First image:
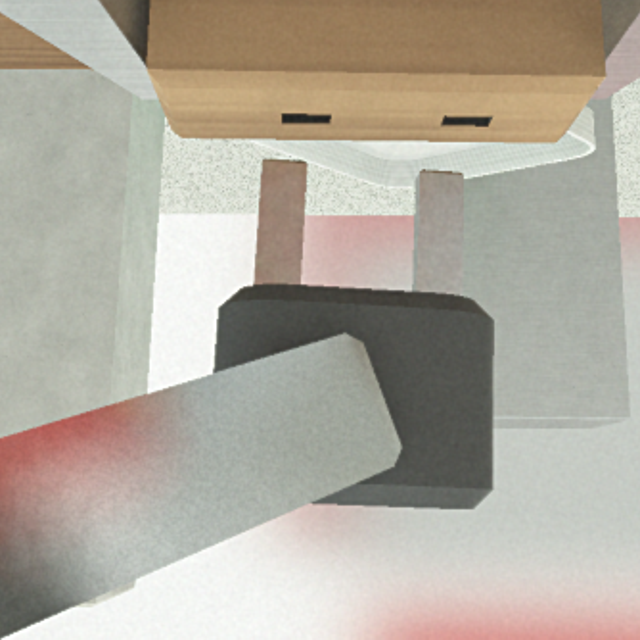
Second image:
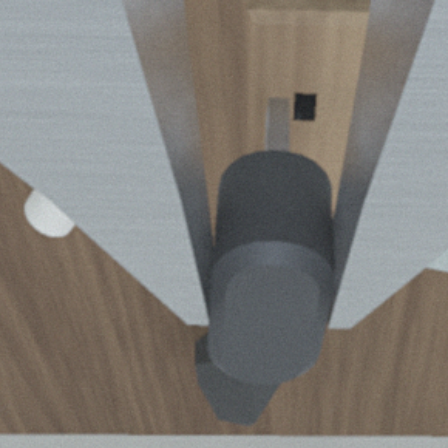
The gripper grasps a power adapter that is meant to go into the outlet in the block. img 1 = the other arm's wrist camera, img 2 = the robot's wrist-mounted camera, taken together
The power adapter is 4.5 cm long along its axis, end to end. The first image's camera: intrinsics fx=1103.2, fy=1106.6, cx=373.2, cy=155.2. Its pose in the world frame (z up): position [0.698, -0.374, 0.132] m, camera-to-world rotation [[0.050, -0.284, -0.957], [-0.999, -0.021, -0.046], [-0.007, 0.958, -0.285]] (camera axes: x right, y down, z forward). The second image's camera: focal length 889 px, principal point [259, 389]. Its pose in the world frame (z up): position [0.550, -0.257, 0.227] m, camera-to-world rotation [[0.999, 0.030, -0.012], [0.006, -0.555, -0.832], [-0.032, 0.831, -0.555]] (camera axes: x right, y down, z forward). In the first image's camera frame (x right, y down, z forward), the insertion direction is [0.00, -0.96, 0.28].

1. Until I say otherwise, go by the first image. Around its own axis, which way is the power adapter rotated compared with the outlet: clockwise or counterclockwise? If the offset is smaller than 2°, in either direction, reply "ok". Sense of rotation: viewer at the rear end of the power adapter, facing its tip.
clockwise

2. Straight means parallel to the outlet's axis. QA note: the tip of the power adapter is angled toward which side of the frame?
Right

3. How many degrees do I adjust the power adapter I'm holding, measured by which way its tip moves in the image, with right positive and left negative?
-2°

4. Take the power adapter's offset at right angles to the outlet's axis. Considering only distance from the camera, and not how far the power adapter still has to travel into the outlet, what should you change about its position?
Move it closer to the camera

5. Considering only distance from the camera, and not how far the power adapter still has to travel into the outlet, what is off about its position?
It is too far from the camera

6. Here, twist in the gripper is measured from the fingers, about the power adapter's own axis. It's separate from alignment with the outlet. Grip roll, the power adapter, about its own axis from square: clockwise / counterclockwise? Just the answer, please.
clockwise

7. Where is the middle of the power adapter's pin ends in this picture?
[362, 168]

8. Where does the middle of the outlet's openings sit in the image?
[386, 120]

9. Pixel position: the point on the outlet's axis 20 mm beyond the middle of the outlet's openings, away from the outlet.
[387, 264]

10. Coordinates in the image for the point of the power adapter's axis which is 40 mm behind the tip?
[350, 463]

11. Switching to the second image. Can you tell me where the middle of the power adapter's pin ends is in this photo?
[272, 155]

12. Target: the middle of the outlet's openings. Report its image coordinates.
[302, 150]

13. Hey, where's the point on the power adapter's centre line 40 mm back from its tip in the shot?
[268, 307]

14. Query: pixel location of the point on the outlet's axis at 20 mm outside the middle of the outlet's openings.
[301, 221]

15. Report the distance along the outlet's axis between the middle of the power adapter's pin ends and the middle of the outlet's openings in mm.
5.1 mm

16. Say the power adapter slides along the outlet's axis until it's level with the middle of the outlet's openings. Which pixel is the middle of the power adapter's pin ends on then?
[273, 138]

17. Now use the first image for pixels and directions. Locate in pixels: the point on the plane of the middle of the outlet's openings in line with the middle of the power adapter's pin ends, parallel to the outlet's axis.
[362, 133]
